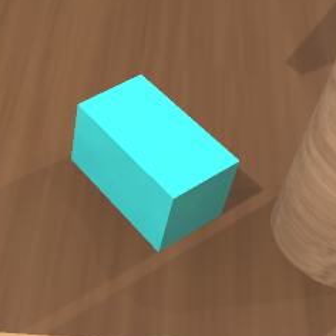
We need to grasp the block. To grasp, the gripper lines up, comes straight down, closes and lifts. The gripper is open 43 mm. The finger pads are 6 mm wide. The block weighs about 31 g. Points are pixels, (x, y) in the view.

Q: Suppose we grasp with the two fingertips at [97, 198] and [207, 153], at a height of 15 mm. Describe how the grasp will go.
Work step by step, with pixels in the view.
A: Way in: clear.
The fingers overlap it by 13 mm from their tips.
Width at the pads: 27 mm
Once gripped, the pads press on it head-on.
Weight: about 31 g
Center of mass: [149, 159], 7 mm horizontally from the middle of where it's gripped
The pads can hold that.
Answer: It's held firmly, and lifts cleanly.
